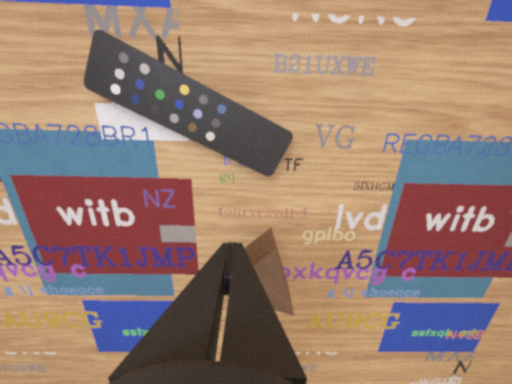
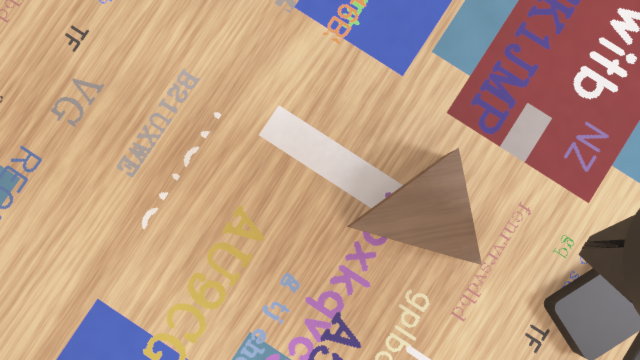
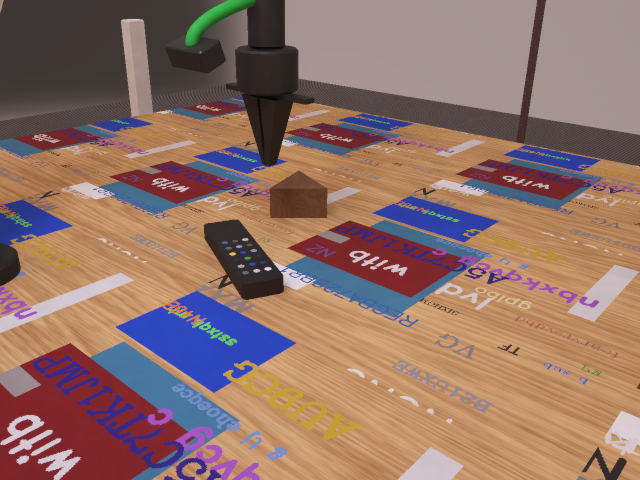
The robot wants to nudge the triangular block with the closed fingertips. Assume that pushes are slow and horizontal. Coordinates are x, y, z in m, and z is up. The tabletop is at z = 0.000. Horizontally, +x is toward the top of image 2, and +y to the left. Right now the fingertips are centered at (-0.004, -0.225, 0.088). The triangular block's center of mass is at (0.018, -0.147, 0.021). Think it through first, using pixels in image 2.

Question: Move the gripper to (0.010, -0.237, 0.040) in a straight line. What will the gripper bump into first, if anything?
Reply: Path of the gripper's tip: (592, 251) to (572, 226)
Height above the table: 0.088 m to 0.040 m
Nothing is in the way.
Answer: Nothing
